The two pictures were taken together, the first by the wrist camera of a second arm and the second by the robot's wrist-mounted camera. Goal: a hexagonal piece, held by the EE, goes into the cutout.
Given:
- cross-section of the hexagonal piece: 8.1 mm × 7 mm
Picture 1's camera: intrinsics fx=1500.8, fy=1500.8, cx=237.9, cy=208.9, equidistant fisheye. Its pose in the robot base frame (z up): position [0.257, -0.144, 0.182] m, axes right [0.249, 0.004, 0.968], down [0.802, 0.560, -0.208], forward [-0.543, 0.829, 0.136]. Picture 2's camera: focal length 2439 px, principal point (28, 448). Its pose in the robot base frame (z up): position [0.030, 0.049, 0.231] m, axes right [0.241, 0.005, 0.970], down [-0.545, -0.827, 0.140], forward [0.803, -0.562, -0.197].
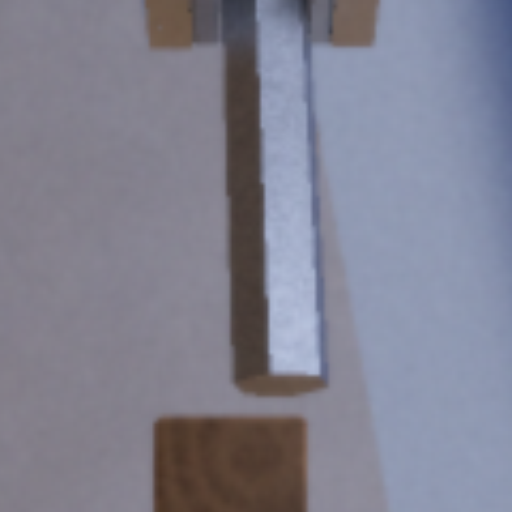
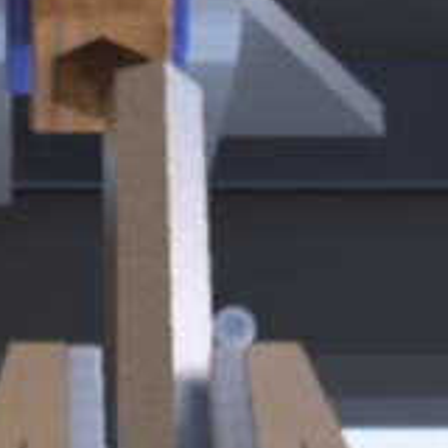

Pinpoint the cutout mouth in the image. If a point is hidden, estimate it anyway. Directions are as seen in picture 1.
(230, 427)

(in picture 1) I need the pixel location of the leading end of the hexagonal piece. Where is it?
(281, 385)

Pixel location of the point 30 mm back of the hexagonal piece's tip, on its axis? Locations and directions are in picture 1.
(267, 49)

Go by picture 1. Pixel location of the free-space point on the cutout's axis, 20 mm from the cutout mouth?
(229, 184)

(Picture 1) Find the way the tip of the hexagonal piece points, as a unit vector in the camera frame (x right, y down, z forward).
[0.03, 0.93, -0.37]

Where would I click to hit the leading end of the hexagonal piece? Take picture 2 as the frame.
(151, 98)

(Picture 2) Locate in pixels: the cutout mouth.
(100, 78)

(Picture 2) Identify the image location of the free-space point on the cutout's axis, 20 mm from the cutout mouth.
(105, 258)

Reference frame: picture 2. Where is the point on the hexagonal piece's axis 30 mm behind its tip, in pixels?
(157, 360)

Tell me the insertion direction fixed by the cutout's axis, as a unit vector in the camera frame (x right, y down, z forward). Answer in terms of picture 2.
[0.00, -0.78, 0.63]

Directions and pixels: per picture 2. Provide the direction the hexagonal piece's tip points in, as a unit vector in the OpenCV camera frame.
[0.02, -0.73, 0.69]

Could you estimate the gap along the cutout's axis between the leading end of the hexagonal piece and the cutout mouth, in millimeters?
4 mm

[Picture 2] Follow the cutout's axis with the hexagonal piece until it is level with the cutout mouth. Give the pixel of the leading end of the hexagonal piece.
(150, 68)

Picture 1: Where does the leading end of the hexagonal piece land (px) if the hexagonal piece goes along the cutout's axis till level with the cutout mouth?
(281, 429)

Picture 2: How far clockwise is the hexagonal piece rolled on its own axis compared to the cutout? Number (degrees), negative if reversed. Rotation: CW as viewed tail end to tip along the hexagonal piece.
13.3

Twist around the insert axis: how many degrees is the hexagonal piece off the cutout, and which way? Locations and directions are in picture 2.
13.3°, clockwise

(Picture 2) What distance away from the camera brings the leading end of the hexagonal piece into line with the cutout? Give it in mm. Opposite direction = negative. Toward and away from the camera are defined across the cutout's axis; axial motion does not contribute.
1

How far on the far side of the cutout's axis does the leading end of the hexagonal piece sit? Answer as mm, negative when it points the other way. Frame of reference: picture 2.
-1

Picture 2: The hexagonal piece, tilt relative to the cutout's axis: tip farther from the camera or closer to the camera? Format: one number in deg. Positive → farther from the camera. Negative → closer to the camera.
4.8

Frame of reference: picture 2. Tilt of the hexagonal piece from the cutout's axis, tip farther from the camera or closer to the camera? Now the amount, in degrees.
farther, 4.8°
